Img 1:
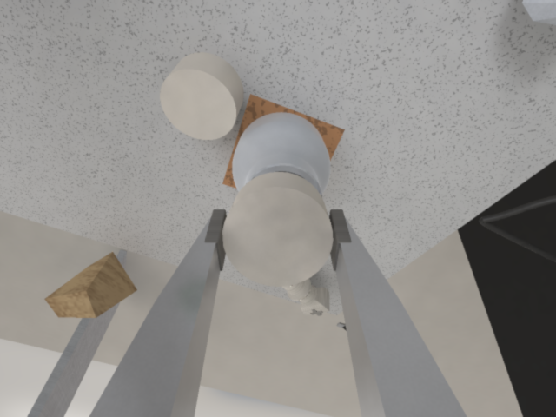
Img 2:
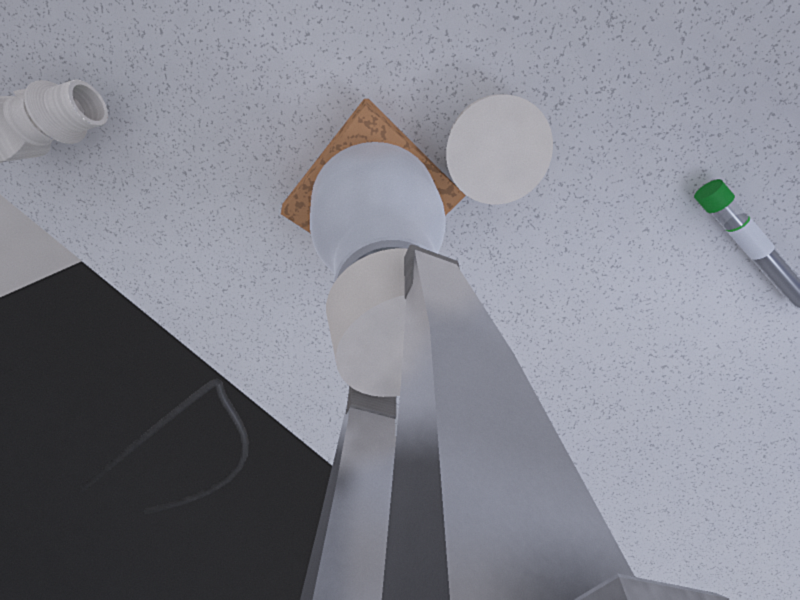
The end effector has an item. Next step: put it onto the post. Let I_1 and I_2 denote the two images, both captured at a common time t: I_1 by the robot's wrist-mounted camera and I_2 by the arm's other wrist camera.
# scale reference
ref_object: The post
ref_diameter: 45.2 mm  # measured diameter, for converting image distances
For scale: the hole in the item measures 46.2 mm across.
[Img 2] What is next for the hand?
Tilt the item's rear end 7° to the left and 2° toward the viewer, pivoting on its leading end. Shift the item 0.1 cm to the right and 0.3 cm away from the viewer. Then slide it straight on.
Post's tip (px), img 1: (282, 201)
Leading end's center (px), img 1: (278, 217)
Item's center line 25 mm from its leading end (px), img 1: (277, 239)
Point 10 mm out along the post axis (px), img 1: (282, 210)
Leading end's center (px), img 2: (390, 302)
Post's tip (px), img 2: (389, 284)
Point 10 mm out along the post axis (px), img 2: (391, 299)
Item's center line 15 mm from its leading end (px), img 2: (400, 328)
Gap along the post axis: 1.5 cm
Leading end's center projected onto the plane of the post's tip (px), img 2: (386, 280)
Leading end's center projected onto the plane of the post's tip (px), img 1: (278, 204)
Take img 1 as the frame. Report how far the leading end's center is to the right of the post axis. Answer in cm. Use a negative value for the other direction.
-0.2
